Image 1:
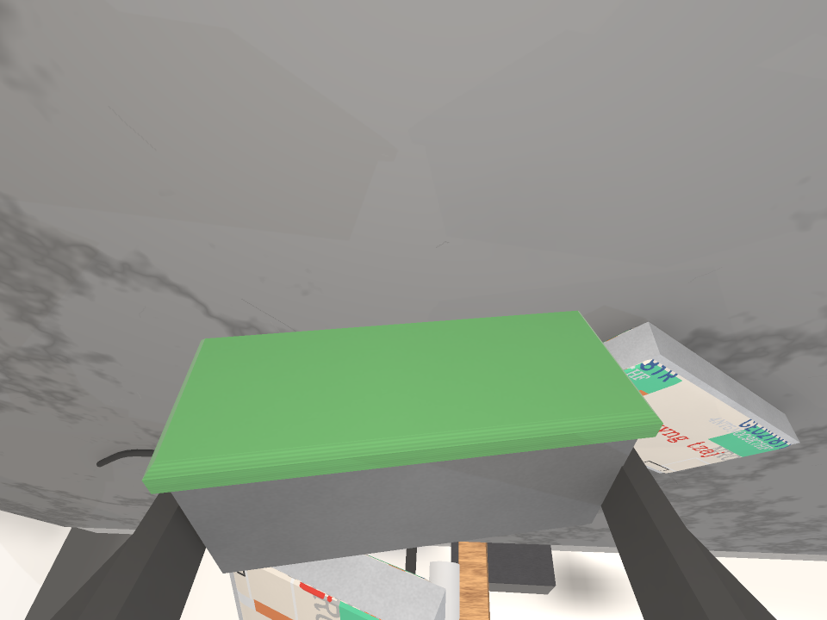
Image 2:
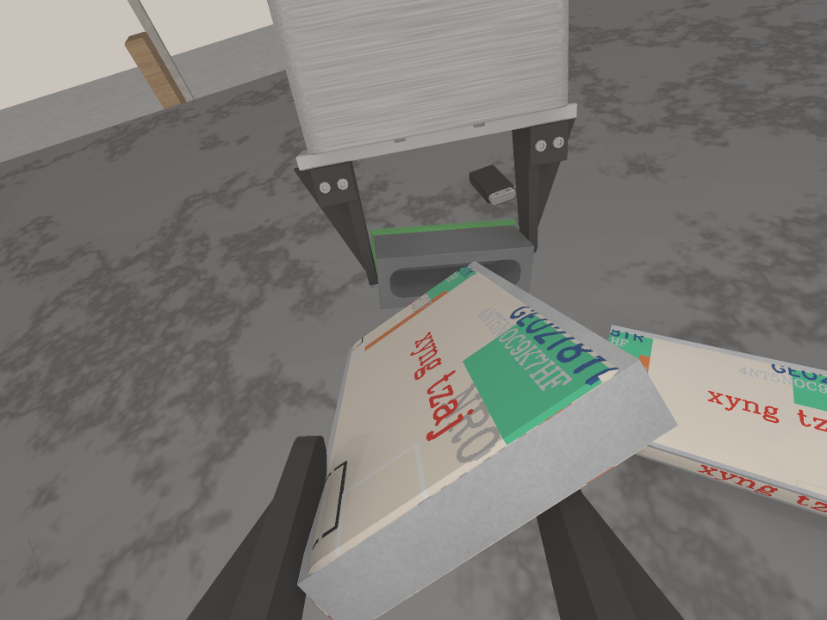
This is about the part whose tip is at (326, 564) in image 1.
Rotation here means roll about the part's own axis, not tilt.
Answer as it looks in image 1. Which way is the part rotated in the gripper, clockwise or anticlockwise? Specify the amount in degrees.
Clockwise, 33°
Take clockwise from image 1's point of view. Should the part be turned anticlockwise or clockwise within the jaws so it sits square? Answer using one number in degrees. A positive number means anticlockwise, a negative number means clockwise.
33
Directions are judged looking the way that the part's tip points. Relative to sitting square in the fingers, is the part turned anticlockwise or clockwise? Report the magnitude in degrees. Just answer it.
Anticlockwise, 33°
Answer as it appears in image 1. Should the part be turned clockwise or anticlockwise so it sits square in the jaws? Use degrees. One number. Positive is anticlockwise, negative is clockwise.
33
